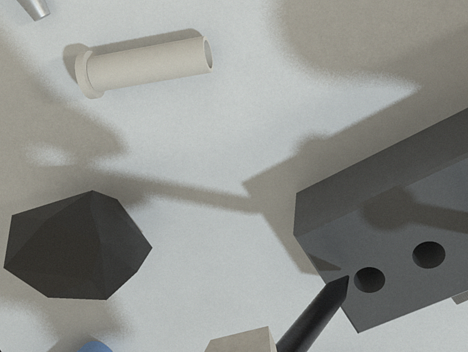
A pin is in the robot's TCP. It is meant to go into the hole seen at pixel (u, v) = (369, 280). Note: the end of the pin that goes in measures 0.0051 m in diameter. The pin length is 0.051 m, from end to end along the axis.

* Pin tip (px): (347, 276)
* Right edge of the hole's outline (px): (385, 278)
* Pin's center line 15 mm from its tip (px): (321, 309)
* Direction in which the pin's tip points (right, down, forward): [0.51, -0.26, 0.82]
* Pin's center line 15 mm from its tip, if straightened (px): (352, 320)
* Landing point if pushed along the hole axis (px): (347, 270)
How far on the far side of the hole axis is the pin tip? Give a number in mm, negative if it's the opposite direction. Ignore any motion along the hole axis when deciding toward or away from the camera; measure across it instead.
-3.2
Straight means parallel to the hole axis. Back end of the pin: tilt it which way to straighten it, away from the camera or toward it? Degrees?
Away from the camera, 9.0°
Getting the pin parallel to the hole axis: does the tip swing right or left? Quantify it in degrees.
22.7° left
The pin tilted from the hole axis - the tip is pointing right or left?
Right
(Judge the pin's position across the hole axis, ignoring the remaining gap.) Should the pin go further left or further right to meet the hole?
right
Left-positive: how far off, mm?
4.7 mm
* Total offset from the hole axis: 5.7 mm
